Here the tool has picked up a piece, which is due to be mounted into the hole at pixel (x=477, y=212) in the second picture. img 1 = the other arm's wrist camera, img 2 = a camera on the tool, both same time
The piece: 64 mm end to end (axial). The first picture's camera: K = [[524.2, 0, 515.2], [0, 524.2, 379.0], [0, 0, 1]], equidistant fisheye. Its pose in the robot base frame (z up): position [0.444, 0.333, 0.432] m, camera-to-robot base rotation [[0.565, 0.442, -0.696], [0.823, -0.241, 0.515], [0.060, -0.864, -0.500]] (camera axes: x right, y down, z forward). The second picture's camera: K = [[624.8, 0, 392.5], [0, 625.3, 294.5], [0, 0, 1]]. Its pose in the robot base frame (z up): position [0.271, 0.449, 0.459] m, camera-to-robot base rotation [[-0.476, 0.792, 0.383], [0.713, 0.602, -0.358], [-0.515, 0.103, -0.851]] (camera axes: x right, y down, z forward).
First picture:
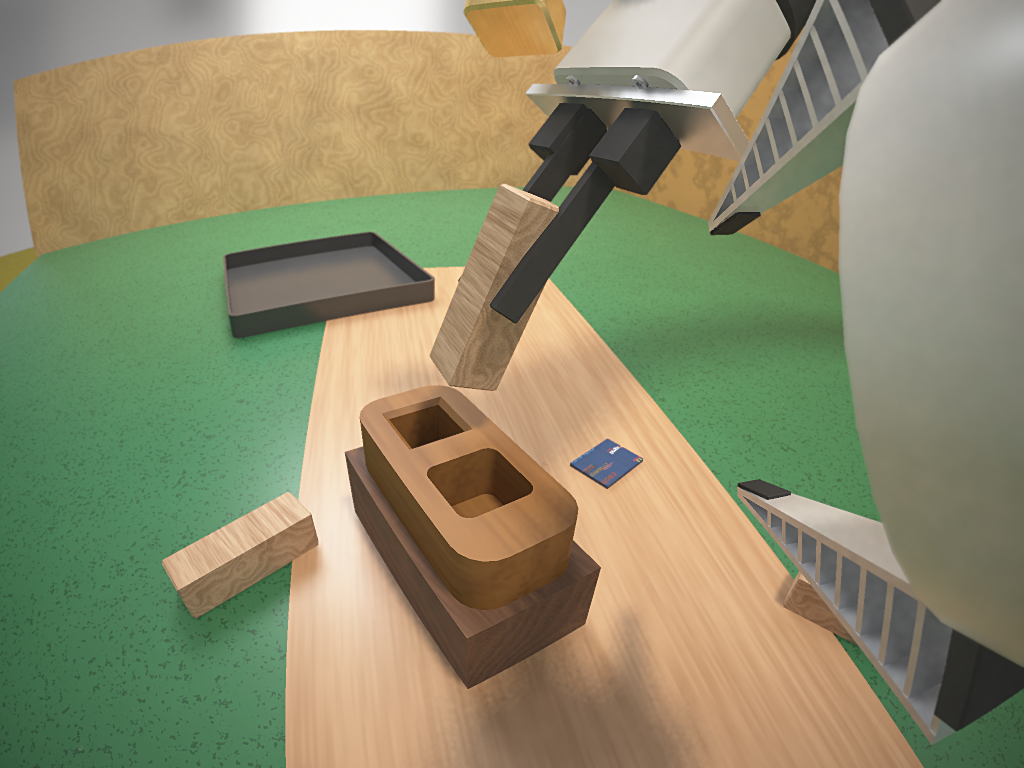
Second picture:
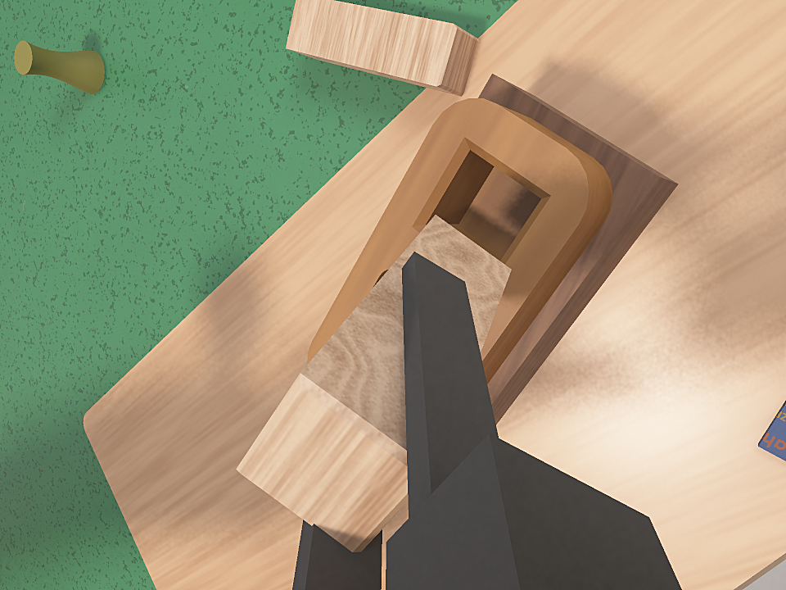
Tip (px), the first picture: (461, 375)
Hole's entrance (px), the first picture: (426, 421)
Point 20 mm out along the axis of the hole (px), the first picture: (424, 373)
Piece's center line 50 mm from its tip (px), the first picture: (520, 238)
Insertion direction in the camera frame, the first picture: [-0.06, 0.86, 0.50]
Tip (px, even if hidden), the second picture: (448, 274)
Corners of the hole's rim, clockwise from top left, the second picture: (466, 148), (538, 198), (487, 275), (421, 224)
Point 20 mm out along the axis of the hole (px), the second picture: (437, 211)
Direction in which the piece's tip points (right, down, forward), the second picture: [0.30, -0.39, 0.87]
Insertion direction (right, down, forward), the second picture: [0.51, -0.10, 0.85]
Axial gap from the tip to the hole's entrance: 21.0 mm
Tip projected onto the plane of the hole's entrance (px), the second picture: (488, 267)
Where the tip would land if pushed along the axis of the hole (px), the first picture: (461, 426)
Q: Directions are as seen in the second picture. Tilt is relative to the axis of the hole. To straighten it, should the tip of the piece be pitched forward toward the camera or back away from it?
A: The tip should be pitched forward toward the camera.
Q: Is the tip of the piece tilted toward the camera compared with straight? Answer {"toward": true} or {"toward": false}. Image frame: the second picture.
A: {"toward": false}
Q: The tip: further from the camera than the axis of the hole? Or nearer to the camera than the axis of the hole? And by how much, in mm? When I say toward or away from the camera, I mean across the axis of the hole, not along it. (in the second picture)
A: Nearer, 2.0 mm
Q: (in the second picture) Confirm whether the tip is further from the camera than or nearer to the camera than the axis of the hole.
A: Nearer
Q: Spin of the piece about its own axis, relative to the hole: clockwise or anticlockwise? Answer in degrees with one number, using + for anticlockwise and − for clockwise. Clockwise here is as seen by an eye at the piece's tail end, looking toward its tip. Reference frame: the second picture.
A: -5
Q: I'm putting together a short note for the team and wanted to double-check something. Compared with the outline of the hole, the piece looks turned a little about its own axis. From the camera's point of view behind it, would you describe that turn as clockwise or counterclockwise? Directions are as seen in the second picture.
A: Clockwise
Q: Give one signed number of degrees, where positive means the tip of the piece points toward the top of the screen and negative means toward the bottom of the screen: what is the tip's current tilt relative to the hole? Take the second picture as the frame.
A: 17
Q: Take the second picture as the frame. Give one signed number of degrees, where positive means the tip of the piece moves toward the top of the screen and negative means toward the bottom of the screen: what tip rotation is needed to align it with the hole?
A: -17
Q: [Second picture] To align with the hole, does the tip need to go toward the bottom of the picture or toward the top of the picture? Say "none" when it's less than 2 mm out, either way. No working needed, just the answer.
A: Up
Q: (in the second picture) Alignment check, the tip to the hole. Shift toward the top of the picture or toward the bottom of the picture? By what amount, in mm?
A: Up, 12.9 mm
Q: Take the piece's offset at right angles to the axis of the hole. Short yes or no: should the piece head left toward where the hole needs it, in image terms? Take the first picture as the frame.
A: Yes
